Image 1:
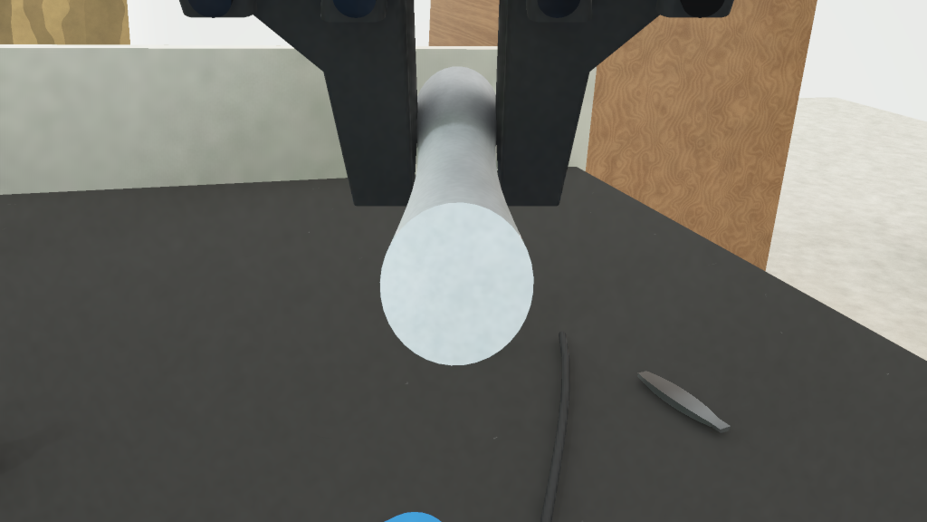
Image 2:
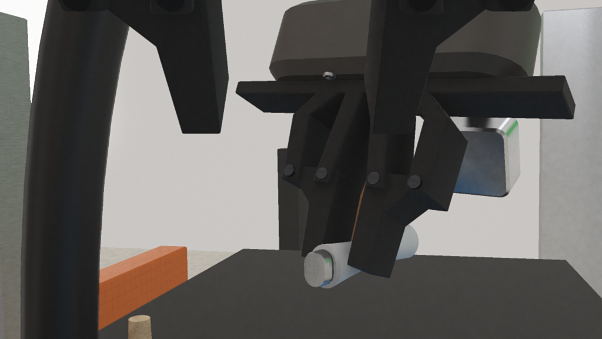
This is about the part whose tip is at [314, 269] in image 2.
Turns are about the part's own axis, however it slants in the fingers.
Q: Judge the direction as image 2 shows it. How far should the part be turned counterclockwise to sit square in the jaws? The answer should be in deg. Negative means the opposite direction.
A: -3.7

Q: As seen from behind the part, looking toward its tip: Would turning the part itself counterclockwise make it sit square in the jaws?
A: yes

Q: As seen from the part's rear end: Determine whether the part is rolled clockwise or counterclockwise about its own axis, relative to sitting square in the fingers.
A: clockwise
